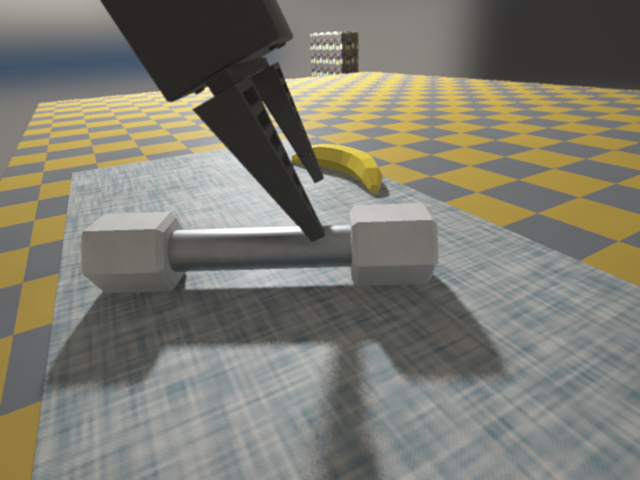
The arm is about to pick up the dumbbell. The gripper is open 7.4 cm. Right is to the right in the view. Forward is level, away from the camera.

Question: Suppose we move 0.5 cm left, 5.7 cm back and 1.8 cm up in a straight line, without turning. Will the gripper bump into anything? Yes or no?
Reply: No
